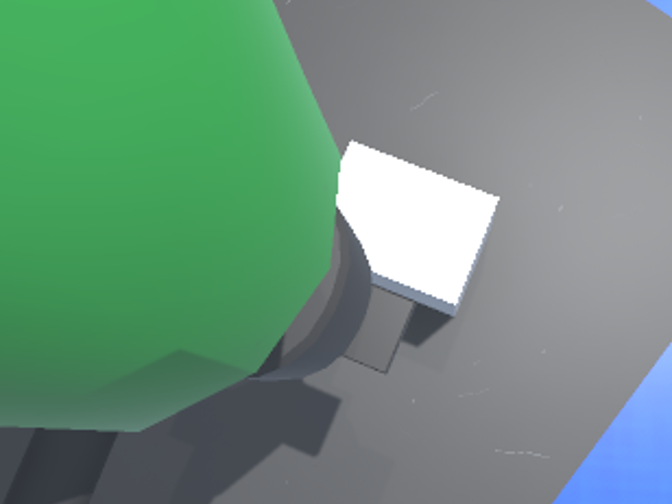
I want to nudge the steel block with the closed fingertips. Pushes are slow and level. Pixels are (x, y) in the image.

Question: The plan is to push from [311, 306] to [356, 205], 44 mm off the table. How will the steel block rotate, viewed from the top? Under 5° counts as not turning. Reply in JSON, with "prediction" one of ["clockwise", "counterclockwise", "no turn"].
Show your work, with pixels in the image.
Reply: In the image, it goes mostly up.
The center of mass is at [405, 234]. Projected to the push's height, it's at [403, 225].
The push's line passes left of the center of mass.
Pushing up, left of the center of mass, turns it clockwise.
Answer: {"prediction": "clockwise"}
